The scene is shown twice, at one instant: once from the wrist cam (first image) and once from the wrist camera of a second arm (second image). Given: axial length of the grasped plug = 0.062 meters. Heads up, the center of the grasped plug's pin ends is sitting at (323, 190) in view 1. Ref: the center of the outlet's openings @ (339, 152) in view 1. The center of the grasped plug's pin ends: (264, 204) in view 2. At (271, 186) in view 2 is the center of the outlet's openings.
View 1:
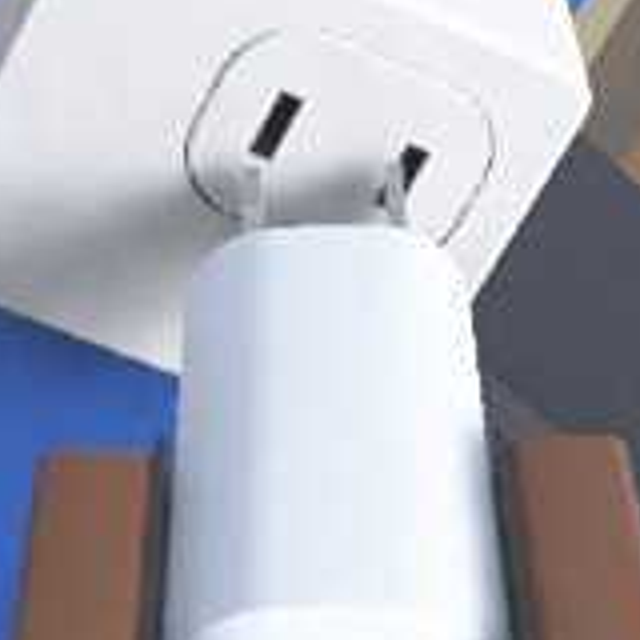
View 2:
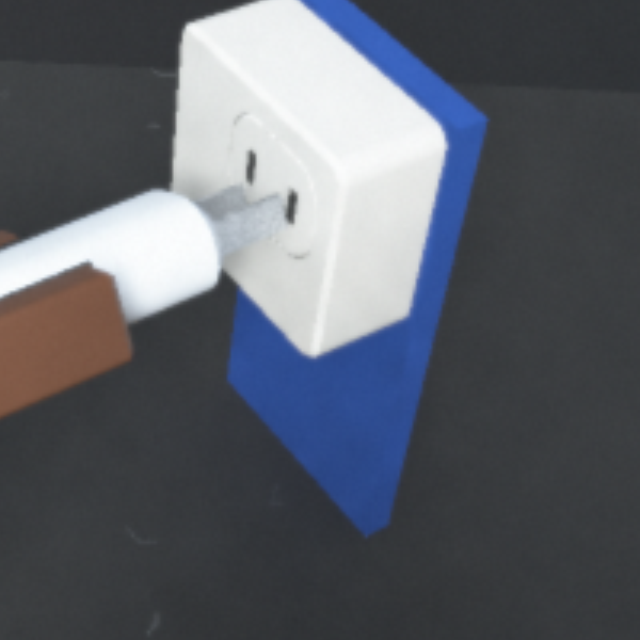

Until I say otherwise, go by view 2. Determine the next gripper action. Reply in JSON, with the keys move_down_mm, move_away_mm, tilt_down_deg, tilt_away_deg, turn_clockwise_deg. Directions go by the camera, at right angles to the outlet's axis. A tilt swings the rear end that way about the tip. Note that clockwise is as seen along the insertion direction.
{"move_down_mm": -2.5, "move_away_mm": -2.5, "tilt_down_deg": -1, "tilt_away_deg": -1, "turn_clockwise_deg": 28}
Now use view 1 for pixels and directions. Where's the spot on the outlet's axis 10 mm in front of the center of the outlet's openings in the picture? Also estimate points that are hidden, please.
(342, 214)
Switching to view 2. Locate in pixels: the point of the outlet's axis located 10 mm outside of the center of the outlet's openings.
(224, 204)
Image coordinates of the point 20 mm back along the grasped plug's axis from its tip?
(170, 243)
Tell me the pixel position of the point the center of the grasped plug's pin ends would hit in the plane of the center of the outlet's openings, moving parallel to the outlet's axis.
(269, 202)
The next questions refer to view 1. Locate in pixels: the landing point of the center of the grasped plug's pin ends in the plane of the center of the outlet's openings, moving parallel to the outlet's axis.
(323, 183)
